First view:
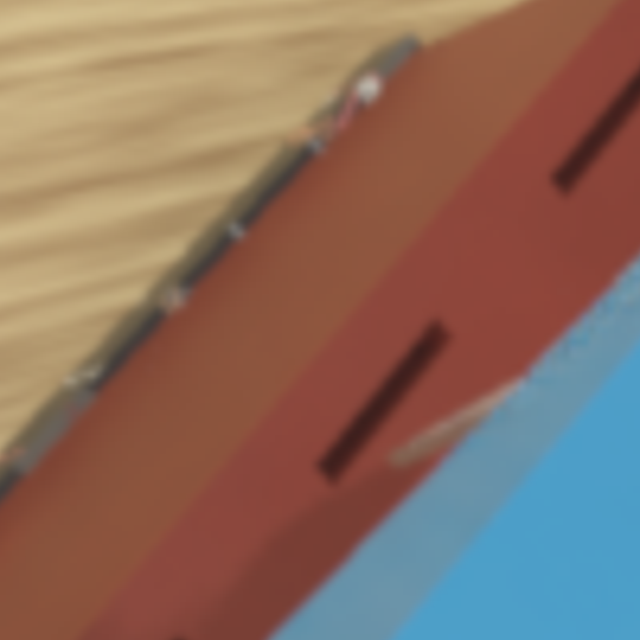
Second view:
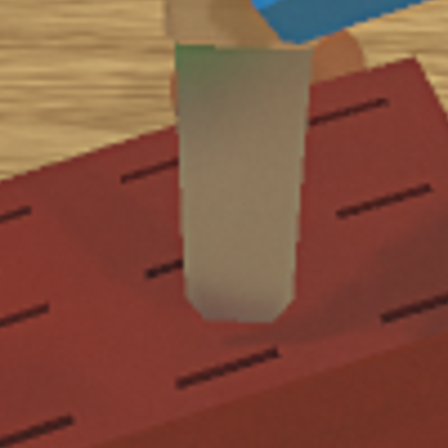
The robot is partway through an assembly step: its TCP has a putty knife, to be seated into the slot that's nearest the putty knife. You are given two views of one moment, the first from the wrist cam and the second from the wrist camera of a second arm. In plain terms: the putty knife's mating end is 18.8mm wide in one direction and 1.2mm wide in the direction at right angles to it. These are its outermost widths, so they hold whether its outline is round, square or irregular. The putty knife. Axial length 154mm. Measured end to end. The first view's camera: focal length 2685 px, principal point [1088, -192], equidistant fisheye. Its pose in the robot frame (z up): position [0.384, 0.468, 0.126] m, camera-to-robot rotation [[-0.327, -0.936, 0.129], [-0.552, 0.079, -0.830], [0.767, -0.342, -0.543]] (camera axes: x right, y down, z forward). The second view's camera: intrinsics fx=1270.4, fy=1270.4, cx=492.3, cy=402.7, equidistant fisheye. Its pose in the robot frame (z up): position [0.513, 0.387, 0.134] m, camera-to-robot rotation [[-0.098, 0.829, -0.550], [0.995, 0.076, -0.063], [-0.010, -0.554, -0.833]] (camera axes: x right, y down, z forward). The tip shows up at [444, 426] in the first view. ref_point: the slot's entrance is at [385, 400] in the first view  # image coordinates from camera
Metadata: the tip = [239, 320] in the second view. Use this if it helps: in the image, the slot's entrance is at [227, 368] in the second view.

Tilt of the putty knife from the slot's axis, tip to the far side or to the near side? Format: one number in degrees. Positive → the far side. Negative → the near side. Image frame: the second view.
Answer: 8
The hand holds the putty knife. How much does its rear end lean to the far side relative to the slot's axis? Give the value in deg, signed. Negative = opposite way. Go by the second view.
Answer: -8
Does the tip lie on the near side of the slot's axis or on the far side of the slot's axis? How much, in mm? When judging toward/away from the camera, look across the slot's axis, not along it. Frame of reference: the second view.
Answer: 2 mm to the far side
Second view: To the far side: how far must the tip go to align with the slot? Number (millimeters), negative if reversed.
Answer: -2
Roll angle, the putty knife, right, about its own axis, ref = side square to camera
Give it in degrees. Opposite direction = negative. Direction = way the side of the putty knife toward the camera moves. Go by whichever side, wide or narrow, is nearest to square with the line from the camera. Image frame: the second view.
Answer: -2
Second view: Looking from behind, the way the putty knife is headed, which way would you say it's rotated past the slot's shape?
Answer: Clockwise.
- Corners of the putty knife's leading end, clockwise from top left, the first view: [385, 456], [498, 391], [502, 398], [389, 462]
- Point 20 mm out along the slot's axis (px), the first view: [532, 352]
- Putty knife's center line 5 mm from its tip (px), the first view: [471, 414]
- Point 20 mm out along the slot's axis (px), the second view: [206, 302]
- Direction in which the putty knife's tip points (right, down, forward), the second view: [-0.17, 0.47, 0.86]
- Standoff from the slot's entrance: 11 mm
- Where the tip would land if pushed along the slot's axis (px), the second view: [248, 354]
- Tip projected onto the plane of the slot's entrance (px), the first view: [369, 449]
